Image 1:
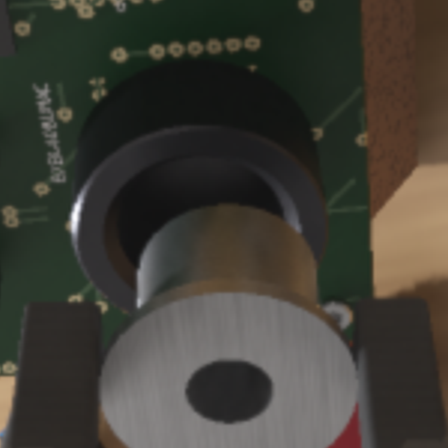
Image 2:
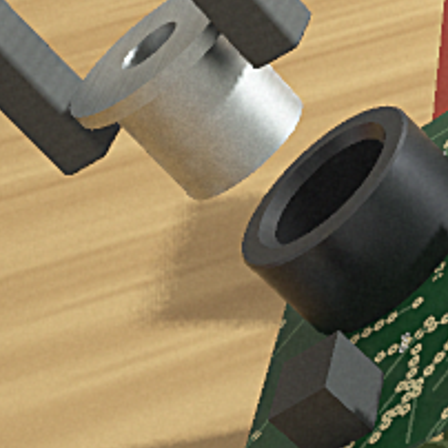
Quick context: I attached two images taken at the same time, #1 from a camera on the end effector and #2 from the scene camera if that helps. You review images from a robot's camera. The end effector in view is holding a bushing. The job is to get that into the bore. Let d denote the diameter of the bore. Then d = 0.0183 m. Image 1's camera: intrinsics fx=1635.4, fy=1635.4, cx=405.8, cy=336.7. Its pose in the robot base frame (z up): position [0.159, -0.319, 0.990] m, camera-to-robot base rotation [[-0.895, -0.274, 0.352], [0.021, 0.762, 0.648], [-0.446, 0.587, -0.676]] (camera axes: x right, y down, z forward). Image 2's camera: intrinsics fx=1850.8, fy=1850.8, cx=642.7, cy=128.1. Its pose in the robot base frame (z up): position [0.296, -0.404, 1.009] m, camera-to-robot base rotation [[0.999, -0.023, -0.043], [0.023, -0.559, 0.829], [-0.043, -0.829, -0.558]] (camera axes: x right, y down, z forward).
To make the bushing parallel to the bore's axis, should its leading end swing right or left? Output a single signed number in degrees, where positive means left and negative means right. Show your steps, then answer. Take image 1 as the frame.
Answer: Leading end at (228, 275)
10 mm back along its center line: (229, 339)
If it were straight, that would be at (233, 337)
The difference has a component of 4.1 px left
At about 10.22 px/mm, that's 4.1 / 10.22 = 0.4 mm
Its tail end leans asin(0.4 / 10) = 2° that way, so its leading end points right
Final answer: 2
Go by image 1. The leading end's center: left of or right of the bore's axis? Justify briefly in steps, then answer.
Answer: Leading end at (228, 275), bore at (202, 235)
Gap along the axis ≈ 10.8 mm
Pushed straight in, it lands at (223, 214)
Its miss has a component of 22.8 px right
Scale that way ≈ 9.28 px/mm
Offset = 22.8 / 9.28 = 2.5 mm
Final answer: right
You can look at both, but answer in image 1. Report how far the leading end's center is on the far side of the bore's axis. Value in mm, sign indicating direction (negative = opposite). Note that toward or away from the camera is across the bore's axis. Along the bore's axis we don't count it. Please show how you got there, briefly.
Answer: Image 1: leading end at (228, 275), bore at (202, 235)
Image 2: leading end at (245, 147), bore at (321, 183)
Let g be the gap along the axis, d the offset away from image 1's camera, and s the offset to the right in image 1
s ≈ 2.5 mm
In image 1 it looks 4.3 mm out along the axis: 0.59 g + 0.81 d - 0.01 s = 4.3
In image 2 it looks 9.8 mm out along the axis: 0.94 g + 0.29 d + 0.2 s = 9.8
Solving: g = 10.6 mm, d = -2.4 mm
Final answer: -2.4
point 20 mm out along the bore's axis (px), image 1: (209, 354)
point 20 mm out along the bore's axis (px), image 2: (212, 75)
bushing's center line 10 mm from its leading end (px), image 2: (191, 90)
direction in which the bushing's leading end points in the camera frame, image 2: [0.56, 0.70, 0.44]
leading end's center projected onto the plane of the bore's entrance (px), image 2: (303, 204)
